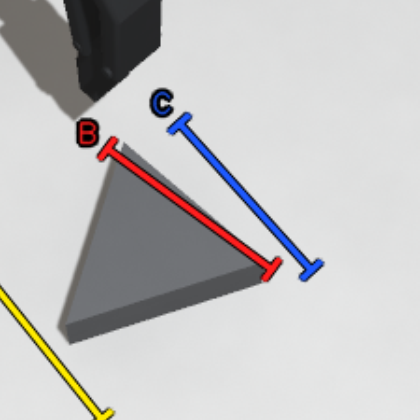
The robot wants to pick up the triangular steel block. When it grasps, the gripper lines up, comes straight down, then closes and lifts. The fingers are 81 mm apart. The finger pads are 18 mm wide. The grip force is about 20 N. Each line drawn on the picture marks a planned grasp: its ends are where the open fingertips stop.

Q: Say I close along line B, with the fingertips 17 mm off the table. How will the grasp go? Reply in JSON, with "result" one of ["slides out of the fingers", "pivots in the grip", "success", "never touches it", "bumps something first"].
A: {"result": "success"}
